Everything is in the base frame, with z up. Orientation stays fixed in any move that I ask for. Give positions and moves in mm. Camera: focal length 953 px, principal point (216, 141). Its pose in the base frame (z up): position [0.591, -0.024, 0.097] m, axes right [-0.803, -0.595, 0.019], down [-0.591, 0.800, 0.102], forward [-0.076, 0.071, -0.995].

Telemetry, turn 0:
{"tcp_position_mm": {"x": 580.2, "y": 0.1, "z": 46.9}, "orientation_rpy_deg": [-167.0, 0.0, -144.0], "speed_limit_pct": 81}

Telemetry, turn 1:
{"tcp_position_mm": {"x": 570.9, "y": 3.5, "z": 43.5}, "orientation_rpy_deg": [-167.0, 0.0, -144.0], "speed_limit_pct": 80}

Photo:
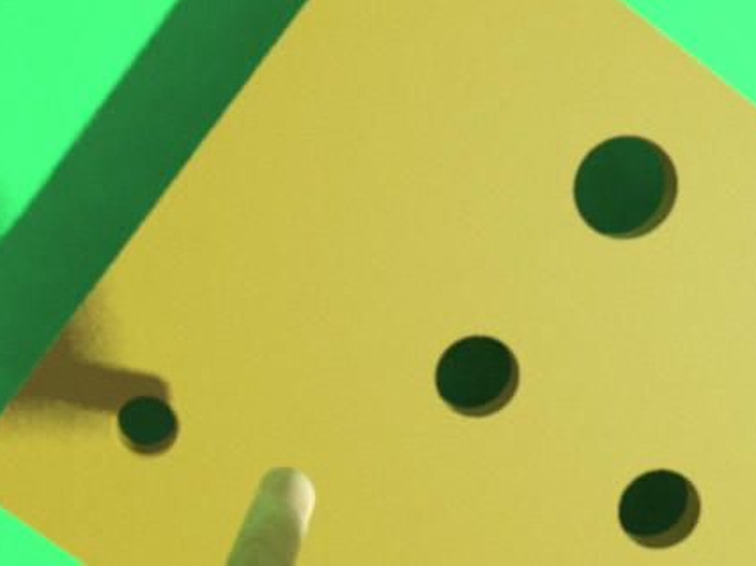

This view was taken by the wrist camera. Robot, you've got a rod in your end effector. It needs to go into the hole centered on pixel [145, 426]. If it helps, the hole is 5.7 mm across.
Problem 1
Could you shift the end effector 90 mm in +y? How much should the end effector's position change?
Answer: {"x": 0.0, "y": 90.0, "z": 0.0}
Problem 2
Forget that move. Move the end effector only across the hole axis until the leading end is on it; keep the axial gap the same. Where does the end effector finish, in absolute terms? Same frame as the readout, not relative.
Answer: {"x": 580.7, "y": 10.3, "z": 43.5}
